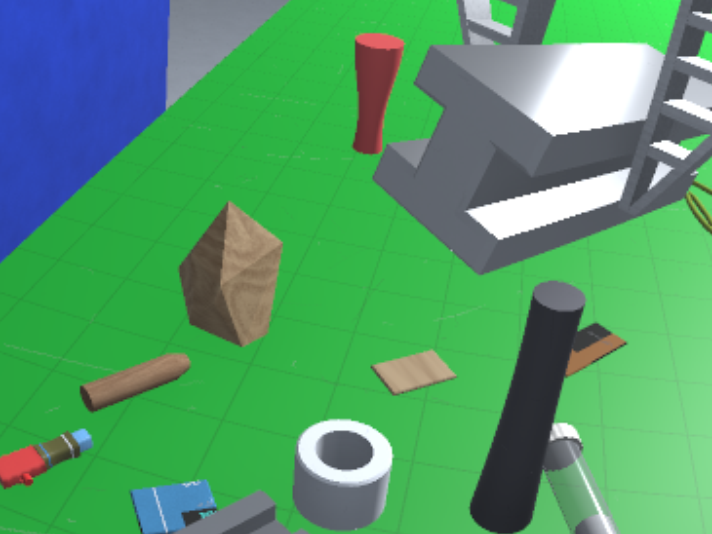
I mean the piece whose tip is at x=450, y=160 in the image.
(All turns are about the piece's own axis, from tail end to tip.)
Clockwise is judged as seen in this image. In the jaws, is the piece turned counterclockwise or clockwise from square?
Clockwise
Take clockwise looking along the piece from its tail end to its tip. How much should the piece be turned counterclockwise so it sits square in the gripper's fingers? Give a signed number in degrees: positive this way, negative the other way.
-10
